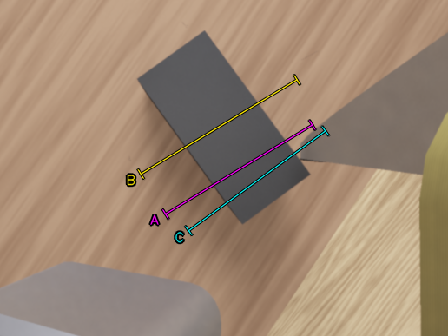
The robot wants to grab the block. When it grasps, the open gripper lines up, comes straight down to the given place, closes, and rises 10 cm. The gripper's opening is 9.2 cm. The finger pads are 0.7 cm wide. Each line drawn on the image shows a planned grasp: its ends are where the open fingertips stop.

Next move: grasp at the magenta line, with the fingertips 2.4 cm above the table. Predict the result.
It's held firmly, and lifts cleanly.
